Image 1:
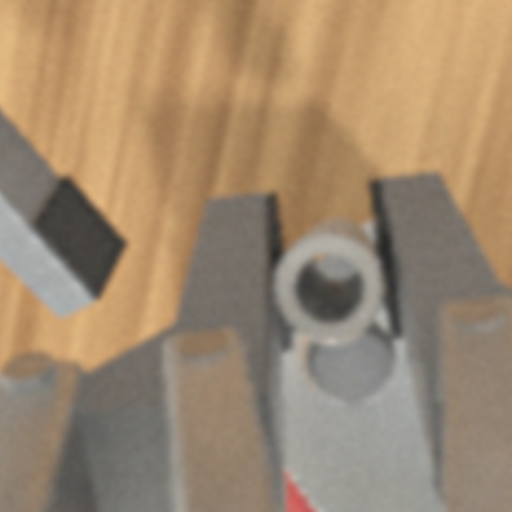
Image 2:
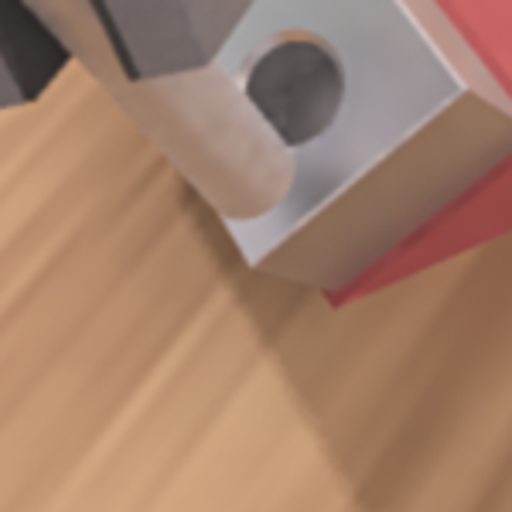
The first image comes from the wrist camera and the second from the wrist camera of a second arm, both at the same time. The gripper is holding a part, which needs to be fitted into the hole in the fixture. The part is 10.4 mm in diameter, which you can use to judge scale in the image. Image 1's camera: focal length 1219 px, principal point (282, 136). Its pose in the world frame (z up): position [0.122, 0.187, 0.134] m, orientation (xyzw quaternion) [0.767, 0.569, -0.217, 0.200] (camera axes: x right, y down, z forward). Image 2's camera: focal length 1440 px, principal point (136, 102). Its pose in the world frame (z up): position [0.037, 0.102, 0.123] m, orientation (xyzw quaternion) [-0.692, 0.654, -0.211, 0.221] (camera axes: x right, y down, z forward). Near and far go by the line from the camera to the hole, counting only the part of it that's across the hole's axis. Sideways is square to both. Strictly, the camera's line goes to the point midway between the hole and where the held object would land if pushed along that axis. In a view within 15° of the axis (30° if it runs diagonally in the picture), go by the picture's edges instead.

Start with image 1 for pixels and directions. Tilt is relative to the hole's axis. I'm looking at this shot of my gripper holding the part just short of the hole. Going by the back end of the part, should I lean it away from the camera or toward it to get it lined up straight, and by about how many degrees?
Away from the camera, 21°
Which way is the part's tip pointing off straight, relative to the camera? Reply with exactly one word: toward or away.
away
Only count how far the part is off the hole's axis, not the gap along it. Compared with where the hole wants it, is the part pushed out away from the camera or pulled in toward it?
Pushed out
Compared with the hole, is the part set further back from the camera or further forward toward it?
Further back
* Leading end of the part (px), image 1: (338, 255)
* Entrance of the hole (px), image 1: (350, 354)
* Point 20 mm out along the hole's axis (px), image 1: (345, 318)
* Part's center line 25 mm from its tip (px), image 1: (334, 267)
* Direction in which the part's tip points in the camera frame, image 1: [0.06, 0.04, 1.00]
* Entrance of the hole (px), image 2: (286, 91)
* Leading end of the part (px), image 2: (252, 179)
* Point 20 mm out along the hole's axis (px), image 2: (195, 45)
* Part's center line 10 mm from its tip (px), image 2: (208, 128)
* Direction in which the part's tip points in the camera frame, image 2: [0.51, 0.56, 0.65]
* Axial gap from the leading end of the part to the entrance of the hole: 8.5 mm
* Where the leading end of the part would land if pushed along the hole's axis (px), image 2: (289, 193)
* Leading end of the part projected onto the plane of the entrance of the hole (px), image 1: (340, 273)
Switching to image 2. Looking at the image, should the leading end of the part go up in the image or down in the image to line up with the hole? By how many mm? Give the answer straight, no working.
10.6 mm up
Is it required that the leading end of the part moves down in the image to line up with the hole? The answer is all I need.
No
